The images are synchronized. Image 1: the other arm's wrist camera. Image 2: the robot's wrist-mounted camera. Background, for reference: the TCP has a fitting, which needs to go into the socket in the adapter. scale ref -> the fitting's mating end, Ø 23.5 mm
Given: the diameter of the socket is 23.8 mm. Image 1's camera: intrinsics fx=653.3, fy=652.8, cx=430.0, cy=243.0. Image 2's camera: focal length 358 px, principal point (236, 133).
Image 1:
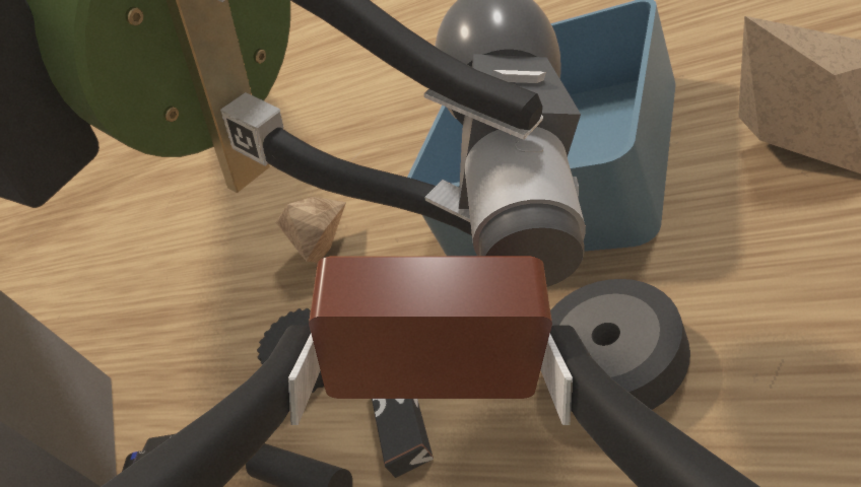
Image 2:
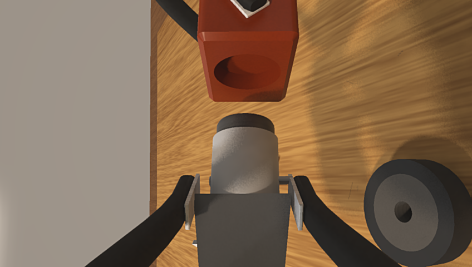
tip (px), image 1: (533, 260)
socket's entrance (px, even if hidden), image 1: (422, 296)
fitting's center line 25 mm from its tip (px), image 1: (518, 183)
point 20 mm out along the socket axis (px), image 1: (423, 228)
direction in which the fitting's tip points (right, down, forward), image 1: [0.04, 0.76, -0.65]
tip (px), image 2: (245, 125)
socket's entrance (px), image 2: (247, 73)
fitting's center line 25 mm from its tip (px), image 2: (244, 184)
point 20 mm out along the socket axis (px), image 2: (247, 125)
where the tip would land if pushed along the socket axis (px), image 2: (245, 104)
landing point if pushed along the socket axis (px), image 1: (537, 295)

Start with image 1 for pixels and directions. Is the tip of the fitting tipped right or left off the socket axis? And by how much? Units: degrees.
2 degrees right

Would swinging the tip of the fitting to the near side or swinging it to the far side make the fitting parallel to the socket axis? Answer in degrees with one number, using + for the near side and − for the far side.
+1

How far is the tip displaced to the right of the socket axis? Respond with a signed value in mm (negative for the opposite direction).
+24.8
